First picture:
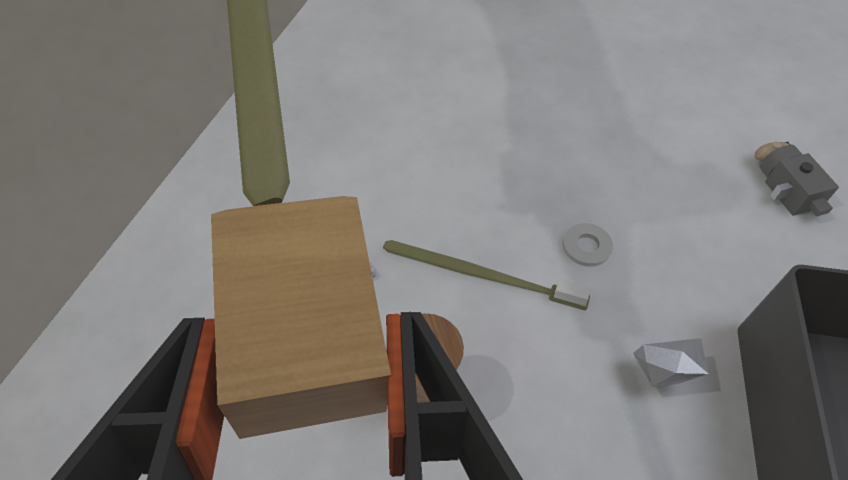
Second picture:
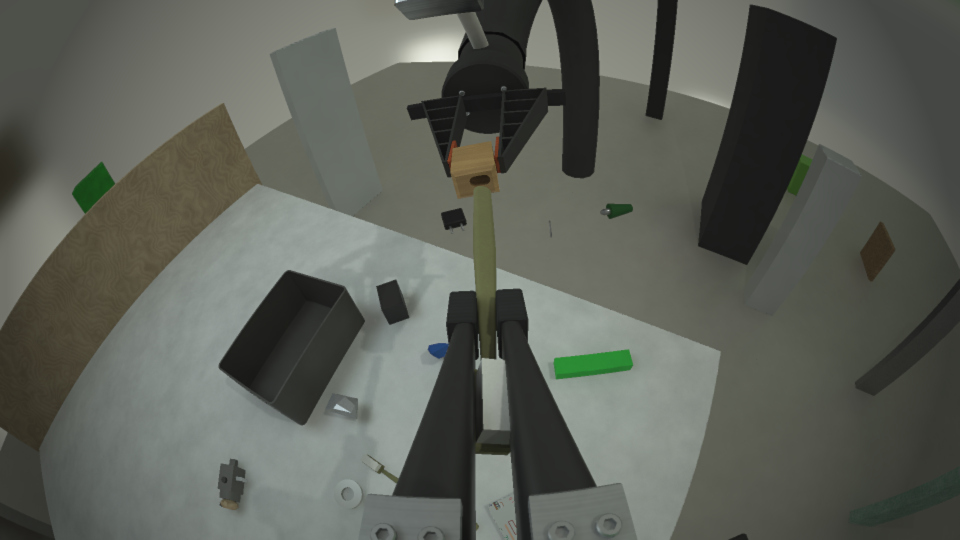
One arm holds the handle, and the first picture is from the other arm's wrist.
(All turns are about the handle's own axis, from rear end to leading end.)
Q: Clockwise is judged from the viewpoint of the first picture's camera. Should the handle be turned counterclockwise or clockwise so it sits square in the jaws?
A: Clockwise
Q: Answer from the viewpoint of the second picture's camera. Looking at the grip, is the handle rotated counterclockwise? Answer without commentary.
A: No
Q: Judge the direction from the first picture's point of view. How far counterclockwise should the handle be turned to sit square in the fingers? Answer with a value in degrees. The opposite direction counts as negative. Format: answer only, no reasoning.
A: -14
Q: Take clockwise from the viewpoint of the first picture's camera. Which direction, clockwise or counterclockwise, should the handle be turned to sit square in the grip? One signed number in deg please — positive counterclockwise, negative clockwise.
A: -14
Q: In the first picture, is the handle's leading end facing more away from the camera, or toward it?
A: Toward
